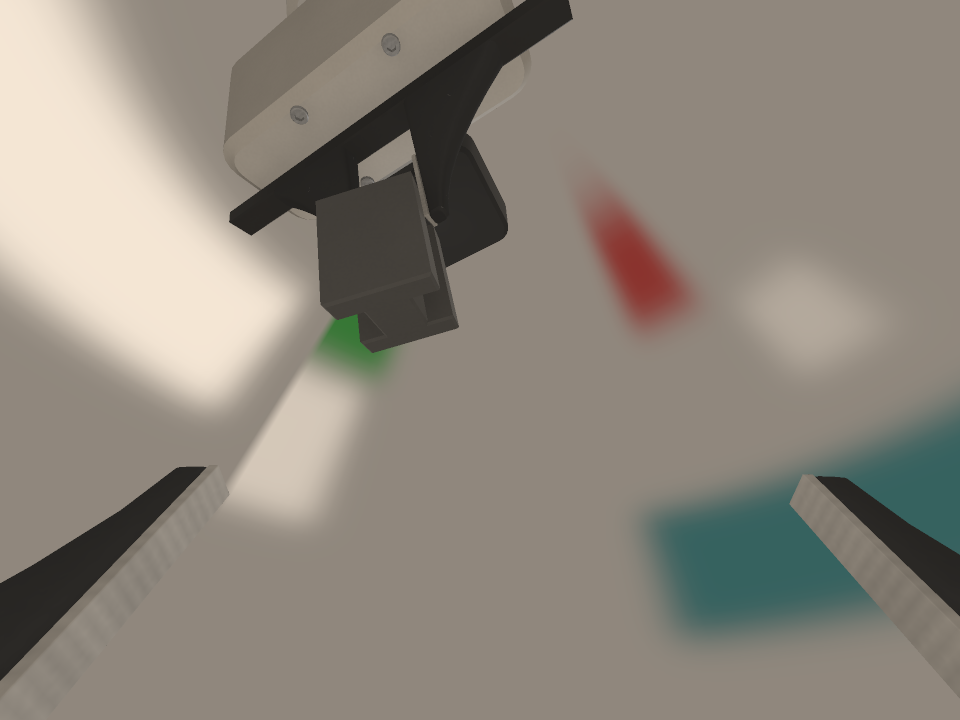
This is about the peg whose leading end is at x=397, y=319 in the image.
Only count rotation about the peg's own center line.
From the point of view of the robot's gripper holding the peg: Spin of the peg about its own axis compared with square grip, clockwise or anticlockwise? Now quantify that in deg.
16.0 degrees anticlockwise
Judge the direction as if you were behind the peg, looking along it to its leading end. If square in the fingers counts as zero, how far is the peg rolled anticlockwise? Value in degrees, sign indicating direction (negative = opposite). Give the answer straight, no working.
16.0
